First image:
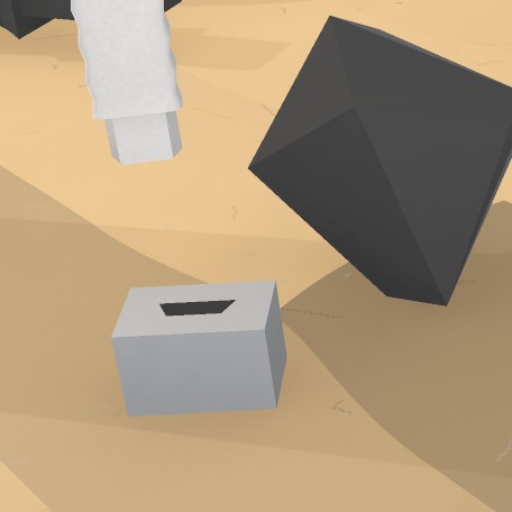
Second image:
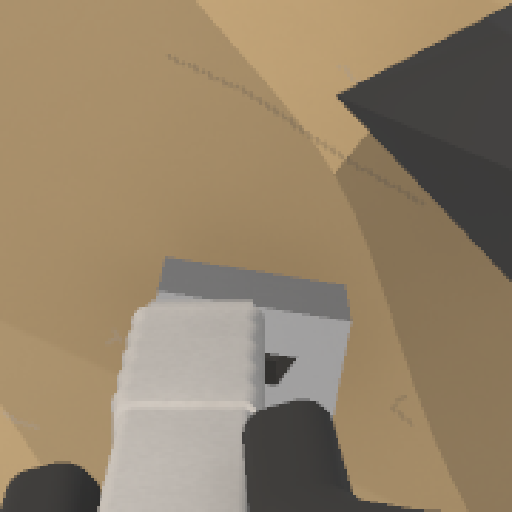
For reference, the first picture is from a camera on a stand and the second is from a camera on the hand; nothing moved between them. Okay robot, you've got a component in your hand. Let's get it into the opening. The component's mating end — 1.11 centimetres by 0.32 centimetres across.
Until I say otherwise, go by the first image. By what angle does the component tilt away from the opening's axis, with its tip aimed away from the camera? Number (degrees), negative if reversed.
0
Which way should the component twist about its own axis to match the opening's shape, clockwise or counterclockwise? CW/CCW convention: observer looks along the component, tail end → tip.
clockwise
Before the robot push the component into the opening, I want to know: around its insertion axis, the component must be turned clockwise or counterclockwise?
Clockwise
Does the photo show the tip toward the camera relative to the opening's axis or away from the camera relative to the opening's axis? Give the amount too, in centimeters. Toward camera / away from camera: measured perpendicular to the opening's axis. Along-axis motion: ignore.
away, 1.37 cm
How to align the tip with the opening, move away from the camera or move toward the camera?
toward
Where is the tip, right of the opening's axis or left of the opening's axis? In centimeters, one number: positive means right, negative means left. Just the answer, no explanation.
-0.32
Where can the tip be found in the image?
(147, 157)
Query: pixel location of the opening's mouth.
(195, 308)
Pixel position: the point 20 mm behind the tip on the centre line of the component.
(125, 38)
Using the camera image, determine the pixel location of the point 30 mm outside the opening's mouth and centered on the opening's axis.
(164, 134)
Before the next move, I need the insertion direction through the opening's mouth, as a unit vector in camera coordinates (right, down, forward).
[0.04, 0.86, 0.51]
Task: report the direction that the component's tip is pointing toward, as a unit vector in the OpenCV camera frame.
[0.04, 0.86, 0.51]
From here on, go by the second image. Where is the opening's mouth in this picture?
(244, 365)
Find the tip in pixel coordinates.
(201, 313)
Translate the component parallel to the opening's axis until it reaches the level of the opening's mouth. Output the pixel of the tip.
(207, 259)
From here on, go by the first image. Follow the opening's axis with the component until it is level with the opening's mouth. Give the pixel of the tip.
(168, 271)
